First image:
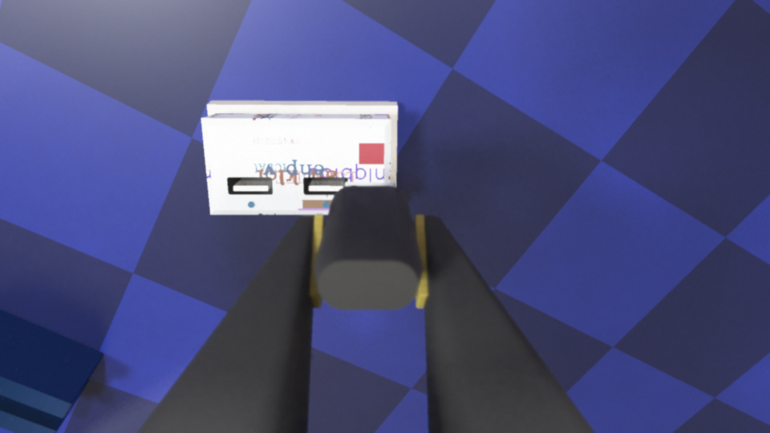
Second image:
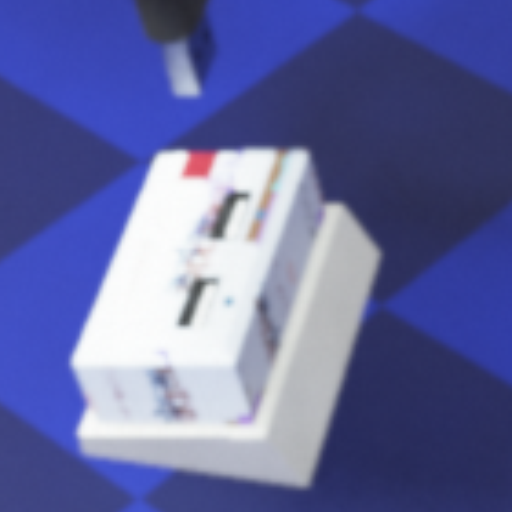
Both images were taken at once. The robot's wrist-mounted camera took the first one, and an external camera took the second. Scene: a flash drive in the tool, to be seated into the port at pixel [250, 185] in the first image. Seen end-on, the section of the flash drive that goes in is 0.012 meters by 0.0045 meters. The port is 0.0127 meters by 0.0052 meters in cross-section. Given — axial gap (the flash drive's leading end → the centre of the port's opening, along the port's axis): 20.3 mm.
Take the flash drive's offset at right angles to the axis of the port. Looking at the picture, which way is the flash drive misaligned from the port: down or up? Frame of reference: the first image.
Up
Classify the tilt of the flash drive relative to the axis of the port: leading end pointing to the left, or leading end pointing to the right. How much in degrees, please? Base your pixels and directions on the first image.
0°
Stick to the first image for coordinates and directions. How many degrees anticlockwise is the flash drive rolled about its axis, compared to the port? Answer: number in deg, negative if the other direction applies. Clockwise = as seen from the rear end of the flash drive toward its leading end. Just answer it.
0
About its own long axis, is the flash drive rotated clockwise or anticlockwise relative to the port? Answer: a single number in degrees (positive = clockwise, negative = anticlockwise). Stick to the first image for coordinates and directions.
0
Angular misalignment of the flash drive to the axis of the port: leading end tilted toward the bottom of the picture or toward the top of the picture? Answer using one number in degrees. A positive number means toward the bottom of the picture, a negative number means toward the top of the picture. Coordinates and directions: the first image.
-1
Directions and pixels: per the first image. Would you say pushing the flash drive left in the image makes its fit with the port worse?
No
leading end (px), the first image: (370, 190)
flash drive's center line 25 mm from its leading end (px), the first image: (369, 223)
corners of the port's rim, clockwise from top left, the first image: (226, 176), (272, 176), (273, 195), (227, 194)
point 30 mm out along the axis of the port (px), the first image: (220, 218)
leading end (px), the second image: (197, 73)
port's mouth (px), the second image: (197, 302)
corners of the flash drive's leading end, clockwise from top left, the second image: (194, 50), (219, 50), (200, 95), (174, 96)
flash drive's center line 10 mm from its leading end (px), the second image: (182, 24)
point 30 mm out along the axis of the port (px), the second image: (148, 159)
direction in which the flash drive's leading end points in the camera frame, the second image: [0.22, 0.70, 0.68]
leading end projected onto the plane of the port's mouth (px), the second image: (227, 167)
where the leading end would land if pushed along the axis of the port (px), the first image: (370, 172)
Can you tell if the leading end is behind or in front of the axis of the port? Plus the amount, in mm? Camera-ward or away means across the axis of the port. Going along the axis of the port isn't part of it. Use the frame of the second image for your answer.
32.0 mm behind
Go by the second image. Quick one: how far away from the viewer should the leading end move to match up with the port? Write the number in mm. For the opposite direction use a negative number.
-32.0
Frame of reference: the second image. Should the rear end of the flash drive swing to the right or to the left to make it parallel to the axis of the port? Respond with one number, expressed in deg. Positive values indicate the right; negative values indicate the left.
0
